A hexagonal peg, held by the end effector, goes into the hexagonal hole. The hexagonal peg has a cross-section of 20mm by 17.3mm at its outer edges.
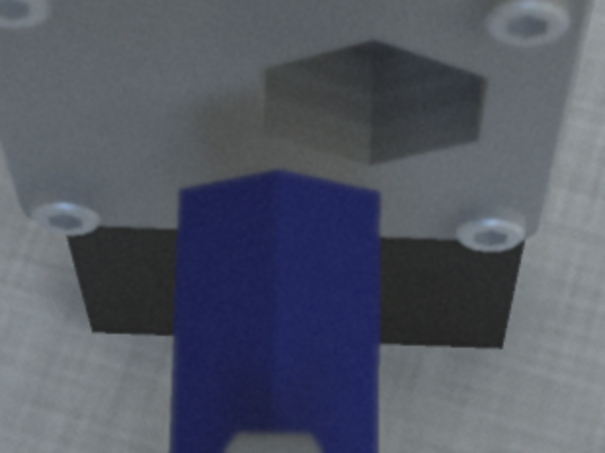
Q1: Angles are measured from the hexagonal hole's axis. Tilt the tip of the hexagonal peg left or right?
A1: Right
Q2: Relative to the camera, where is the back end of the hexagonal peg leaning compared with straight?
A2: Away from the camera
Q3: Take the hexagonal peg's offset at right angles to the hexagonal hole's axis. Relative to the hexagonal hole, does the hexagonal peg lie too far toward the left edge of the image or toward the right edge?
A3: It lies too far toward the left edge.
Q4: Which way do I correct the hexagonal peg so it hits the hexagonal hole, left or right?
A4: right
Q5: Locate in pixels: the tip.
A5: [280, 210]
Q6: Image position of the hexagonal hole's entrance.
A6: [371, 106]
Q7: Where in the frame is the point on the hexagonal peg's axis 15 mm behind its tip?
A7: [277, 374]
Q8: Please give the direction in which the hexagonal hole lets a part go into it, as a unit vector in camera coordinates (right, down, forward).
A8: [0.05, -0.92, 0.38]
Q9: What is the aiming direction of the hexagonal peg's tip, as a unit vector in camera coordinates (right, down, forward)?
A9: [0.02, -0.96, 0.29]
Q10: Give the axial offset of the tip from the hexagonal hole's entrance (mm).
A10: 10.7 mm
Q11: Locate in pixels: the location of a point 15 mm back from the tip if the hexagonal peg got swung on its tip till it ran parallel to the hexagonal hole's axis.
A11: [271, 368]
